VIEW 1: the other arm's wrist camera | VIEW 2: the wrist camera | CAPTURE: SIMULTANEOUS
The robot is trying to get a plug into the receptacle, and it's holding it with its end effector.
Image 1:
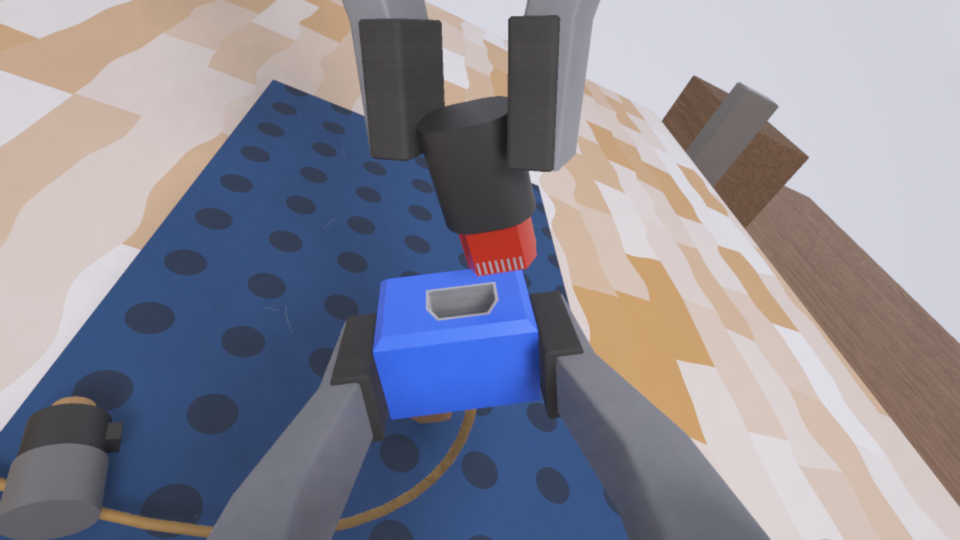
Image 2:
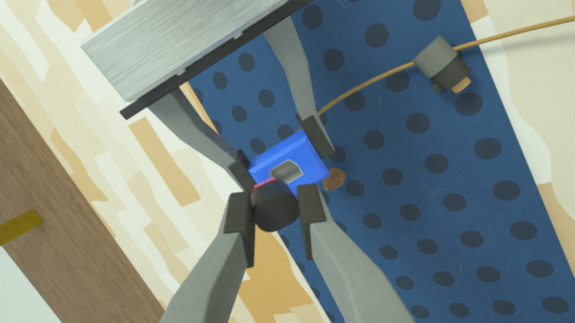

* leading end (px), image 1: (502, 259)
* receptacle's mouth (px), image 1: (461, 301)
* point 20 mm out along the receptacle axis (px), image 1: (453, 236)
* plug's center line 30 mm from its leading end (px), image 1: (474, 149)
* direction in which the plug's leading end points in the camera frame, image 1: [0.22, 0.80, 0.56]
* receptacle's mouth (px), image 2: (284, 173)
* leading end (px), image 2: (268, 189)
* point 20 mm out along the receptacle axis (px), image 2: (286, 184)
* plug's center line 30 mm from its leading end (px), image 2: (275, 206)
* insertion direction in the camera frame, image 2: [-0.05, -0.23, 0.97]
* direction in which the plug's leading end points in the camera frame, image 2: [-0.18, -0.16, 0.97]
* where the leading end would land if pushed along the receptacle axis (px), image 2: (268, 183)
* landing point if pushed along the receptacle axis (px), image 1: (505, 295)

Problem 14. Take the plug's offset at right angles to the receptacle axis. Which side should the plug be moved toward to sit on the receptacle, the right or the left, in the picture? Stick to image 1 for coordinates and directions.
left

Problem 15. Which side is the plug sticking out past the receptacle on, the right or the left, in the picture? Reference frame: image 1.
right

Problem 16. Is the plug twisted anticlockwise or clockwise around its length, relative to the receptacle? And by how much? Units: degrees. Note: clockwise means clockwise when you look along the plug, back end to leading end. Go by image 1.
clockwise, 8 deg

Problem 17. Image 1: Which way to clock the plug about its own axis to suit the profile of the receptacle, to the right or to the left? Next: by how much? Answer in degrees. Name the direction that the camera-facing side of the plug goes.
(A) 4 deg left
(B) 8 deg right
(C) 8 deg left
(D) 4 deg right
B

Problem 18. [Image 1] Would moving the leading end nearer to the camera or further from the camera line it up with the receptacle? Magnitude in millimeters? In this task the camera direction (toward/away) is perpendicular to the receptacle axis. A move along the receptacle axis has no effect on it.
0 mm

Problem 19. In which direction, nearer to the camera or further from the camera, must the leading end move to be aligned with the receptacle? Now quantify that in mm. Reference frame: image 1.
0 mm

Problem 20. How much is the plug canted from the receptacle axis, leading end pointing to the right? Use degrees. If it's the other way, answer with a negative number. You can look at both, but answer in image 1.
8

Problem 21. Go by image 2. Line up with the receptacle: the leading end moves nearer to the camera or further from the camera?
nearer

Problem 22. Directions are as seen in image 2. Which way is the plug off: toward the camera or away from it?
Away from the camera, 6 mm.
